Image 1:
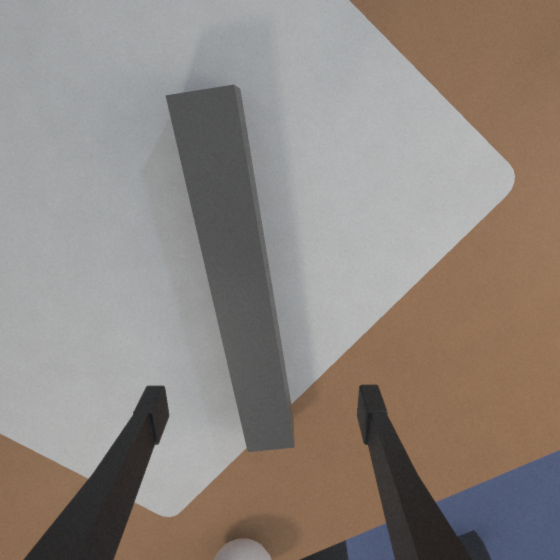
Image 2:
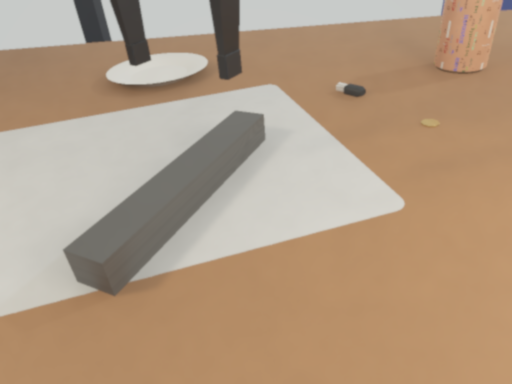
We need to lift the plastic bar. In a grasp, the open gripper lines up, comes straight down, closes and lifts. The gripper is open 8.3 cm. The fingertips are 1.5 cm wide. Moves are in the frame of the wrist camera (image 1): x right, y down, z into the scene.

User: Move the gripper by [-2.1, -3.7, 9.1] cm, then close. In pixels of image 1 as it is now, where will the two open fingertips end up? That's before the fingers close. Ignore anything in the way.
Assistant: [175, 303] and [299, 302]

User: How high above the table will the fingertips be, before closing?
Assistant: 2.5 cm

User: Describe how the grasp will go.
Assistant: It's held firmly, and lifts cleanly.
